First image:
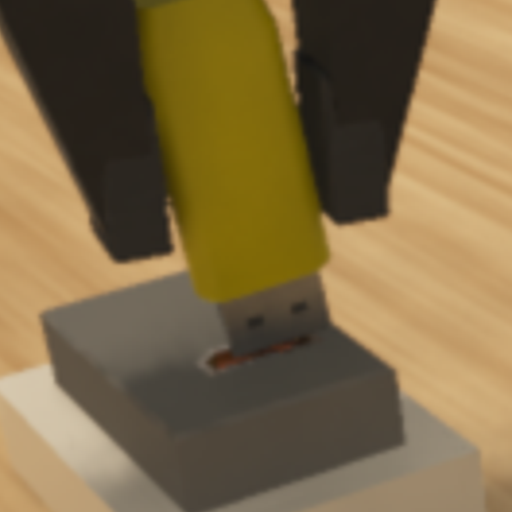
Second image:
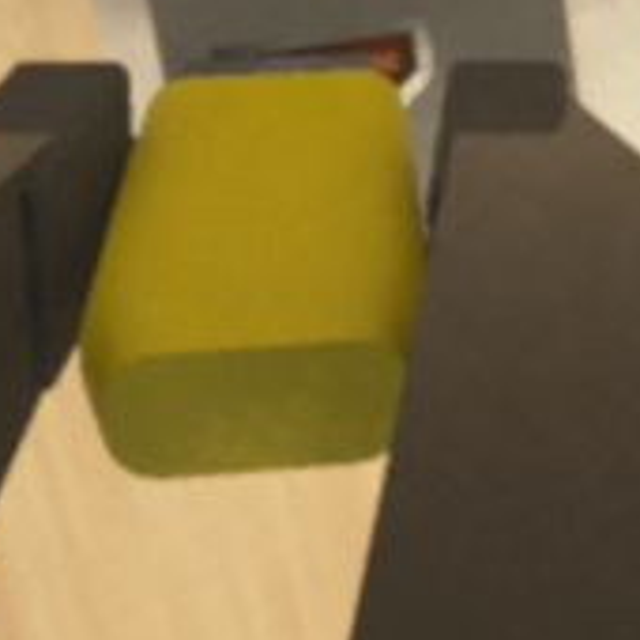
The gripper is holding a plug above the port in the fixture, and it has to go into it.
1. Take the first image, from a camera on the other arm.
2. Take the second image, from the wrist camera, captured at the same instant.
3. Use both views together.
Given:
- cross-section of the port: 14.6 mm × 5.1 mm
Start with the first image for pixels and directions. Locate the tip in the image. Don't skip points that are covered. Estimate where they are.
(279, 336)
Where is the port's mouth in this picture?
(256, 349)
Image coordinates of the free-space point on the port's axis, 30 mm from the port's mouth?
(219, 127)
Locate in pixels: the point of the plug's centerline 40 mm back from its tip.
(203, 42)
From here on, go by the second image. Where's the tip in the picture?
(279, 84)
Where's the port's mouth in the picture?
(325, 76)
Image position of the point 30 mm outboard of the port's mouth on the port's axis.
(279, 256)
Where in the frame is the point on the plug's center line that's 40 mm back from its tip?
(262, 342)
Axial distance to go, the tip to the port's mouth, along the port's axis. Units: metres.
0.0008 m
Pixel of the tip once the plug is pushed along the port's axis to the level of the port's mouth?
(280, 80)
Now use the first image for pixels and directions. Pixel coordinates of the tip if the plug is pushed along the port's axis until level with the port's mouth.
(280, 342)
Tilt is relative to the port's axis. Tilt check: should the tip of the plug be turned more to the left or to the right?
left
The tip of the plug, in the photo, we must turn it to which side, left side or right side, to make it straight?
left
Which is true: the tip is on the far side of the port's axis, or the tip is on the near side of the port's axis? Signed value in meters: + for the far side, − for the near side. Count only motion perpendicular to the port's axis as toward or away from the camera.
+0.0011
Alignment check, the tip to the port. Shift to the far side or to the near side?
near side
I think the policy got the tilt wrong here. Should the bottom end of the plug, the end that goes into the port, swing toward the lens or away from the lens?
toward
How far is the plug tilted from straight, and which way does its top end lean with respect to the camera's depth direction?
2 degrees, top end toward the camera
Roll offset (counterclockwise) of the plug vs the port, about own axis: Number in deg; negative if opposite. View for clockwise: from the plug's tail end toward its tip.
-8
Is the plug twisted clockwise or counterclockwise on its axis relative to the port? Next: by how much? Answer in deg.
clockwise, 8°
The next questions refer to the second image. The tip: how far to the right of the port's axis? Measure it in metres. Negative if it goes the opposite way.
-0.0032
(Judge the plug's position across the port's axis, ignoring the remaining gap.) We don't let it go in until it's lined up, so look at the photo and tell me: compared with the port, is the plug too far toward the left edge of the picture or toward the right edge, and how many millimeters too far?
Toward the left edge, 3.2 mm
